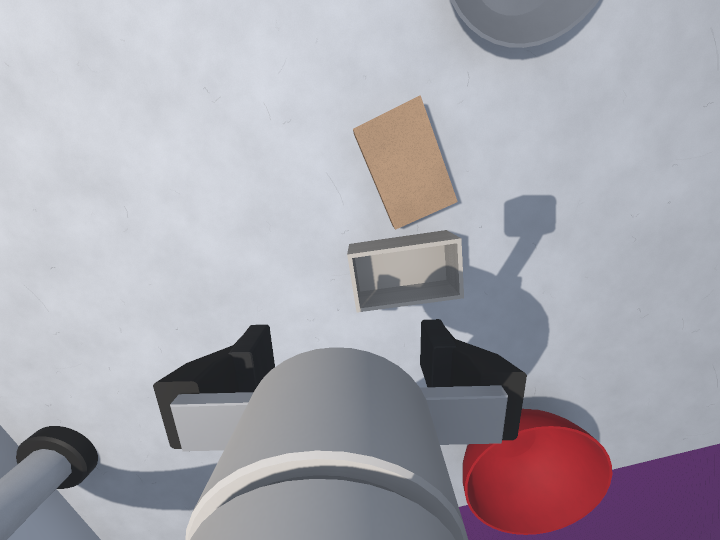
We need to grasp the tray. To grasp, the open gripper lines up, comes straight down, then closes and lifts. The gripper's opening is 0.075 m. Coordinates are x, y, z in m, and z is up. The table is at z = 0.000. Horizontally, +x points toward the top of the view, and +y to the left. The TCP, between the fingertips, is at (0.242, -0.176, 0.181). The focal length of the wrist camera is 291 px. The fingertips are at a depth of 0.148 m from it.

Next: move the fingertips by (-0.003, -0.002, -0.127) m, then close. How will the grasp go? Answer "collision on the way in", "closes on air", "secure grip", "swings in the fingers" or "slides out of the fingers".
closes on air
